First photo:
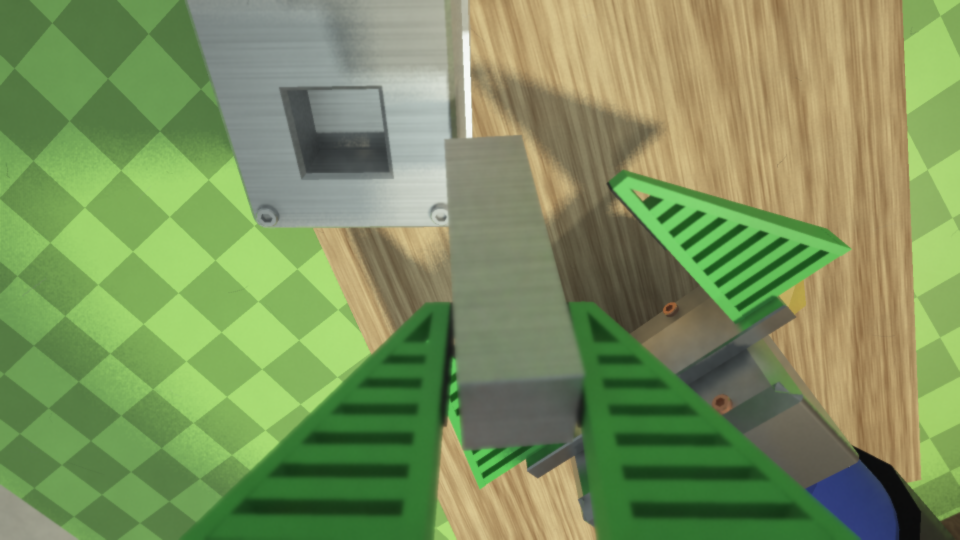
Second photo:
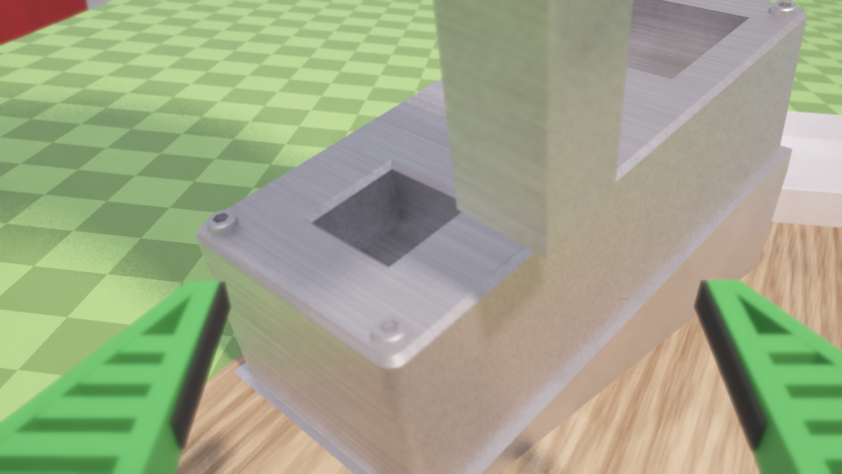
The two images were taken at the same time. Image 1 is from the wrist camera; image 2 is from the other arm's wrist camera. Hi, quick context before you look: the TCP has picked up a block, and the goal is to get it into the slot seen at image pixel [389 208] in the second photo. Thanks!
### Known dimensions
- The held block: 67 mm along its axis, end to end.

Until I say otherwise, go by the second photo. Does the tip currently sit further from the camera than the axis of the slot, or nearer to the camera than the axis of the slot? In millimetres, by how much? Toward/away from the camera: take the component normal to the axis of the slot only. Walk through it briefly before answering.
The second photo: tip at [535, 202], slot at [389, 208]
The first photo: tip at [483, 169], slot at [339, 135]
Let g be the gap along the axis, d the offset away from the second photo's camera, and s the offset to the right in the second photo
s ≈ 25.7 mm
In the second photo it looks -3.2 mm out along the axis: 0.81 g + 0.59 d - 0.06 s = -3.2
In the first photo it looks 31.8 mm across the axis (right is positive): -0.99 d + 0.15 s = 31.8
Solving: g = 18.5 mm, d = -28.2 mm
=> Nearer, 28.2 mm
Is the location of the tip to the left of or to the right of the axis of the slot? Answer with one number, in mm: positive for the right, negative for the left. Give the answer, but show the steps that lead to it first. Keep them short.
Tip at [535, 202], slot at [389, 208]
Gap along the axis ≈ 18.5 mm
Pushed straight in, it lands at [538, 288]
Its miss has a component of 137.2 px to the right
Scale that way ≈ 5.34 px/mm
Offset = 137.2 / 5.34 = 25.7 mm
=> 25.7
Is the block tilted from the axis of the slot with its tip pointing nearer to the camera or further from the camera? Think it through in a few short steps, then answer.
Tip at [535, 202]
30 mm back along its center line: [533, 33]
If it were straight, that would be at [529, 19]
The difference has a component of 13.1 px nearer to the camera
At about 3.36 px/mm, that's 13.1 / 3.36 = 3.9 mm
Its back end leans asin(3.9 / 30) = 7° that way, so its tip points further from the camera
=> Further
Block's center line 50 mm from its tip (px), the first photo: [506, 329]
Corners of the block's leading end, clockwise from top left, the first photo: [444, 138], [521, 134], [519, 198], [448, 202]
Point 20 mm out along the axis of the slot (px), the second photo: [373, 123]
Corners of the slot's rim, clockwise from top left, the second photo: [310, 217], [390, 164], [470, 200], [388, 261]
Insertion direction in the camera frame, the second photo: [0.12, 0.77, 0.63]
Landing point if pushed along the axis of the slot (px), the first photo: [484, 136]
